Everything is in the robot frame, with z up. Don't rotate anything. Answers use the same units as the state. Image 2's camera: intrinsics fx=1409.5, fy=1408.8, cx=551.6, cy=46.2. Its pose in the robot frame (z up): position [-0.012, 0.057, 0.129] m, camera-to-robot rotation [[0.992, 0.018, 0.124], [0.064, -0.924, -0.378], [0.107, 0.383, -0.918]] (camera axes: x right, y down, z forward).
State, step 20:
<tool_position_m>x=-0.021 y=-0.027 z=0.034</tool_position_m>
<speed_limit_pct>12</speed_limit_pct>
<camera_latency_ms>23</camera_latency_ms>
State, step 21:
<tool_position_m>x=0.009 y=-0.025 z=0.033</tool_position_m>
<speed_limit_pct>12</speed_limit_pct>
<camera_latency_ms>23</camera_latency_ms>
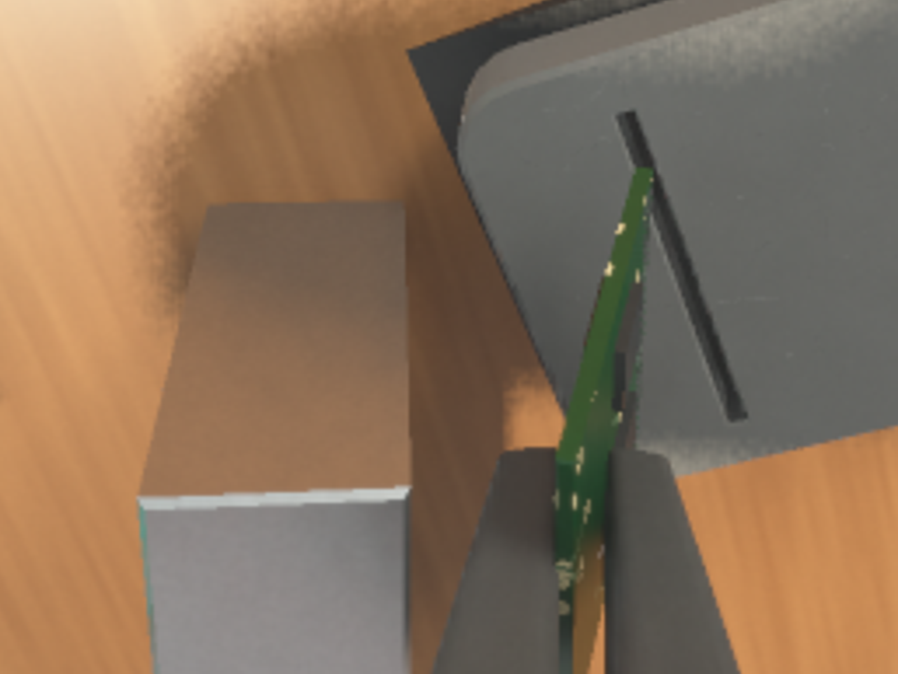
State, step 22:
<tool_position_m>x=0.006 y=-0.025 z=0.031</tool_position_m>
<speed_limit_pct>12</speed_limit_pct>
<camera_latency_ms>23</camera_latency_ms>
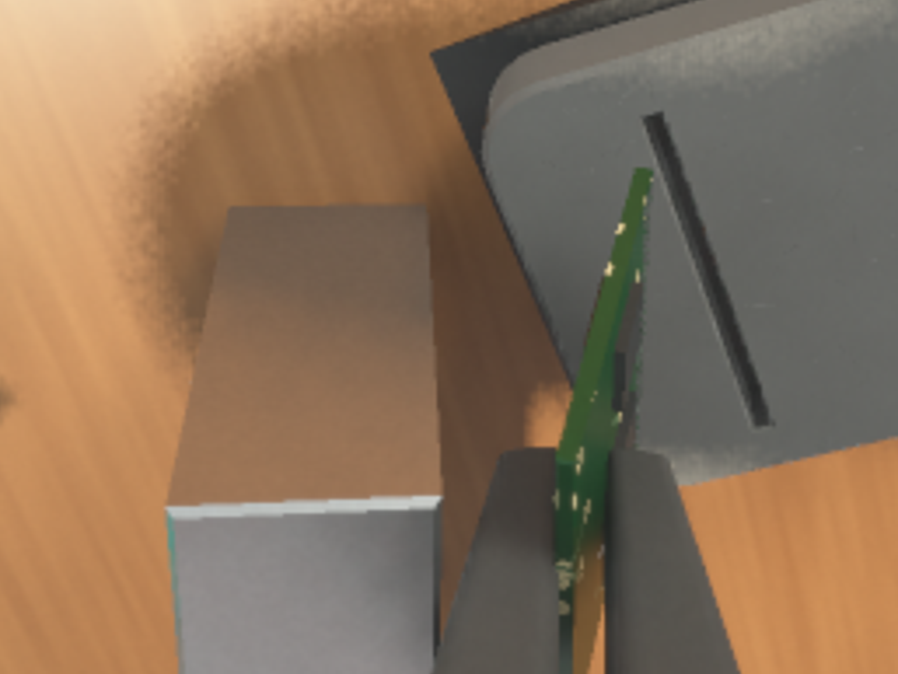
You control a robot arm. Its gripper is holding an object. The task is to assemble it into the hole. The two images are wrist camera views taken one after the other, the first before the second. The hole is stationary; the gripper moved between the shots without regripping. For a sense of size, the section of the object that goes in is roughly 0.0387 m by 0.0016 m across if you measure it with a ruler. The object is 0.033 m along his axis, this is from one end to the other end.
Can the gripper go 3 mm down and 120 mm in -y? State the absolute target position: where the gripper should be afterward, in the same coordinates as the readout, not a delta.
x=0.006 y=-0.145 z=0.028
